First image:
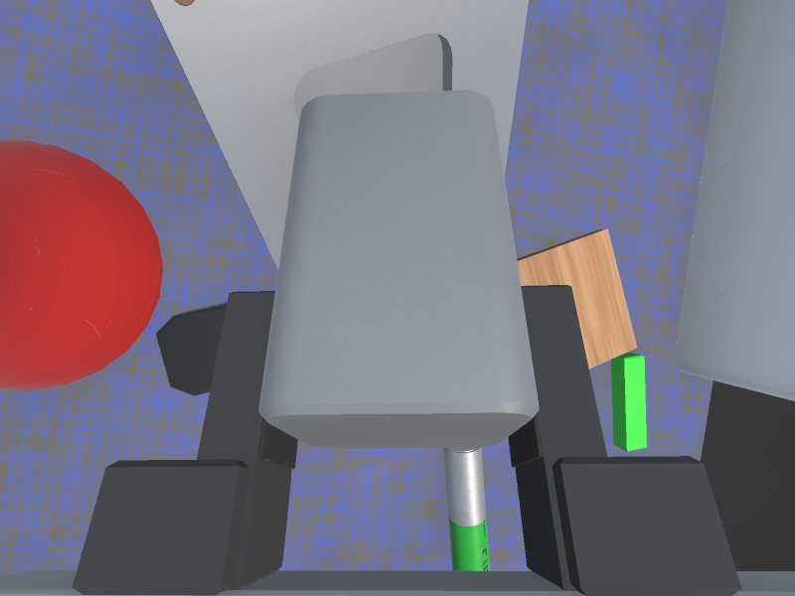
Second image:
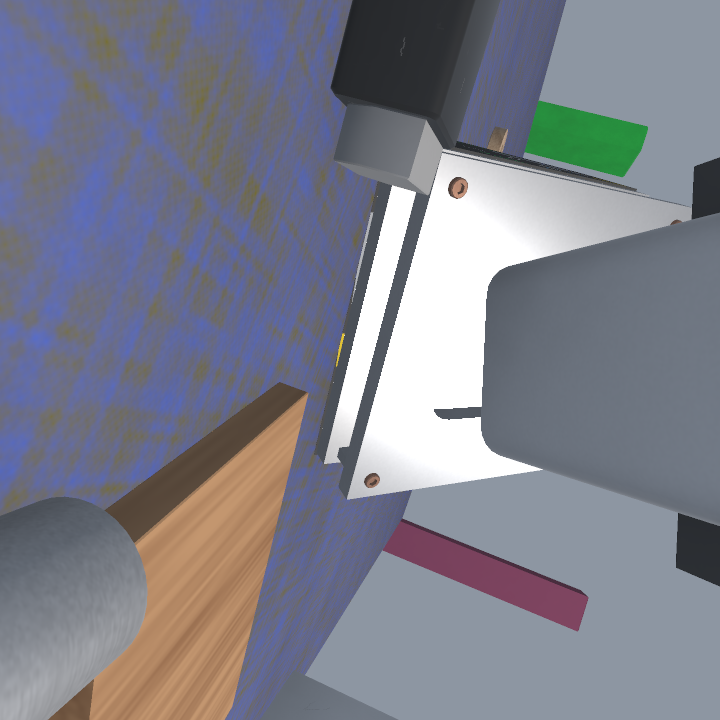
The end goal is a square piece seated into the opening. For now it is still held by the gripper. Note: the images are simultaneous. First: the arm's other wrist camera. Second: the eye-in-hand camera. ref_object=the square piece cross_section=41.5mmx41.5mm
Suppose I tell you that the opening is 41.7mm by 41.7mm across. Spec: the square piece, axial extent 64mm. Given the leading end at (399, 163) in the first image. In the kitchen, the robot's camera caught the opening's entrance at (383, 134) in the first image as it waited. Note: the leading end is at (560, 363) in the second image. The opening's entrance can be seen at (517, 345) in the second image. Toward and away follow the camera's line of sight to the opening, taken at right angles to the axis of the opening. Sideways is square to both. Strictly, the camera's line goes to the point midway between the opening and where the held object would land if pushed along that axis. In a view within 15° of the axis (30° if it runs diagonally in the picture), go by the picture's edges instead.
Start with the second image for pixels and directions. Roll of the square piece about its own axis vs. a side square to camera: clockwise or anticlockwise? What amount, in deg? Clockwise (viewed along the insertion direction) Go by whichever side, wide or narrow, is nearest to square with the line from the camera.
clockwise, 1°
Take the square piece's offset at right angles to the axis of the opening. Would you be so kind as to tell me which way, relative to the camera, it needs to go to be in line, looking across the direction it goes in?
Away from the camera
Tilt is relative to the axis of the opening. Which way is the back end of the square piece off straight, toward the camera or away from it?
Toward the camera, by 22°.
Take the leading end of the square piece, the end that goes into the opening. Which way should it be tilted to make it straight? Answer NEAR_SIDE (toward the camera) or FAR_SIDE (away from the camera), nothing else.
NEAR_SIDE
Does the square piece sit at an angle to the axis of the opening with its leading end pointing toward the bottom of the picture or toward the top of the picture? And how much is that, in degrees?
down, 20°
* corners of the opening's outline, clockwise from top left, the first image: (285, 76), (453, 25), (450, 173), (327, 221)
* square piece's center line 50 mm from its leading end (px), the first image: (400, 360)
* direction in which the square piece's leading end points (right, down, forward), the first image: [0.00, -0.90, 0.44]
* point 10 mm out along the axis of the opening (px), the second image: (545, 364)
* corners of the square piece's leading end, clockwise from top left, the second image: (489, 269), (633, 284), (625, 449), (481, 450)
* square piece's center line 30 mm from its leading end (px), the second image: (673, 367)
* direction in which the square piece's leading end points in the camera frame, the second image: [-0.32, -0.02, 0.95]
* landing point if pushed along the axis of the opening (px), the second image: (520, 337)
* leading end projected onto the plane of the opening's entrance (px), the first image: (375, 136)
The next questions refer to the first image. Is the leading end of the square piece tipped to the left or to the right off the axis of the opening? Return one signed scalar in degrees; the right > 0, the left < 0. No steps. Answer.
29
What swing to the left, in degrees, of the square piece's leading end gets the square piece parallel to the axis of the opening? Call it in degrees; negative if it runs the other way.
29
